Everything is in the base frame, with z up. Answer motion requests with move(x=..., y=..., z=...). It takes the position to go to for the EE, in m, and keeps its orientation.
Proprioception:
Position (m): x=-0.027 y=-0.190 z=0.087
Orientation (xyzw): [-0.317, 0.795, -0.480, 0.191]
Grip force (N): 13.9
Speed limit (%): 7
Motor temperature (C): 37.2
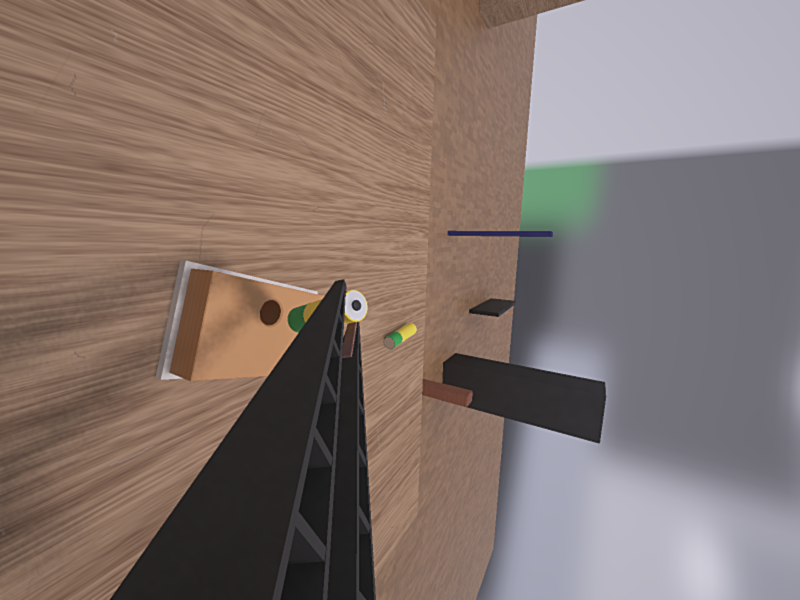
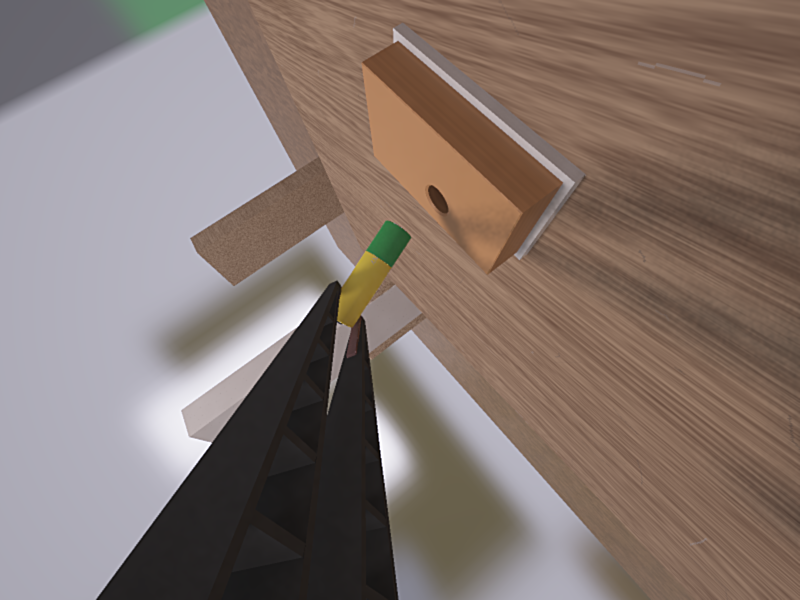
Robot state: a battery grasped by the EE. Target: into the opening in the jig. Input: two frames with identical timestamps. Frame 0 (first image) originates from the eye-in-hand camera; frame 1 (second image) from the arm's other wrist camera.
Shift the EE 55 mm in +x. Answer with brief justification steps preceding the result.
Now at x=-0.027 y=-0.190 z=0.087
Move by x=0.055 y=0.000 z=0.000
x: -0.027 + 0.055 = 0.028
y: -0.190 + 0.000 = -0.190
z: 0.087 + 0.000 = 0.087
Answer: move(x=0.028, y=-0.190, z=0.087)
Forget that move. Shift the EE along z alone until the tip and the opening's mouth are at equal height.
move(x=-0.027, y=-0.190, z=0.063)
